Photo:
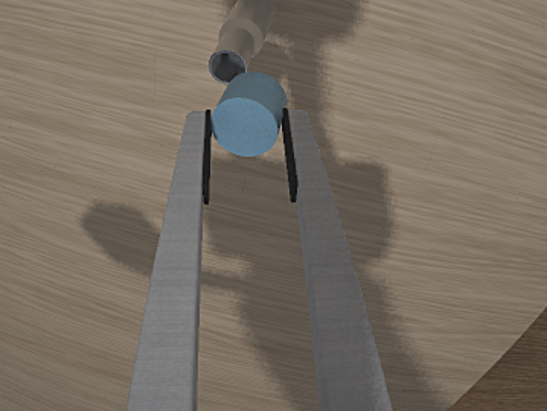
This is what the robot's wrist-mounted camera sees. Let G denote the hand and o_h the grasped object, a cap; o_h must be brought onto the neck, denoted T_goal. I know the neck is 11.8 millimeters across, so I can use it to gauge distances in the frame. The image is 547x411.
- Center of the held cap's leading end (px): (255, 99)
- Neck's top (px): (227, 67)
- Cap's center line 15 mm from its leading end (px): (243, 127)
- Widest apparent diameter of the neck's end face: 39 px
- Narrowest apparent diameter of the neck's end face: 34 px
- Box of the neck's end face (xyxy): [208, 49, 246, 85]
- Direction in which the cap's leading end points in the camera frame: [0.24, -0.51, 0.83]
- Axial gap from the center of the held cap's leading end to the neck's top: 11.0 mm
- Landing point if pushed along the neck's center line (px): (261, 82)

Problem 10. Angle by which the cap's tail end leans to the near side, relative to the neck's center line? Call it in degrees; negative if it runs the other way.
-3

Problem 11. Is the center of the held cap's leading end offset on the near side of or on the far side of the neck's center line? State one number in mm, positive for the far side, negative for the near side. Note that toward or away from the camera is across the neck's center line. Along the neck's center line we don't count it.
0.6
